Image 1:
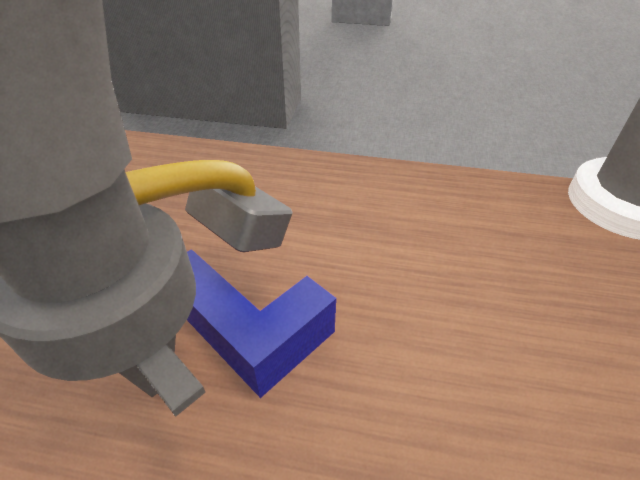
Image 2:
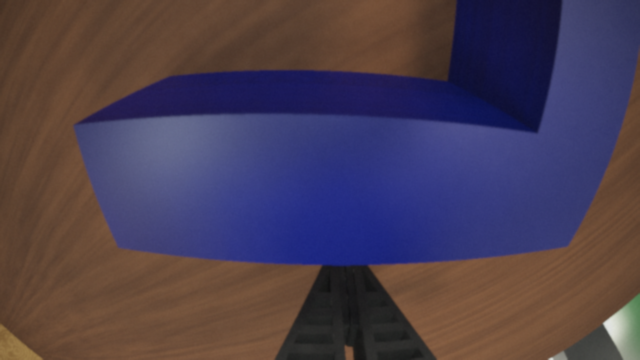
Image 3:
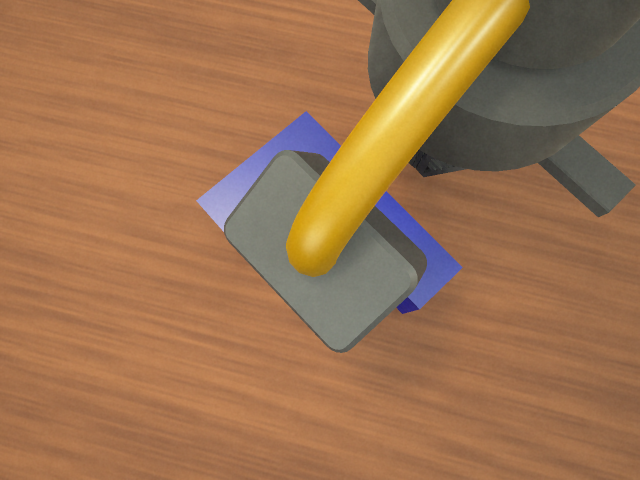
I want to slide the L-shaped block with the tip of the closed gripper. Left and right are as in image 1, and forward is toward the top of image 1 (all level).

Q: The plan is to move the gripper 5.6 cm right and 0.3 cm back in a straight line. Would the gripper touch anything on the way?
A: Yes
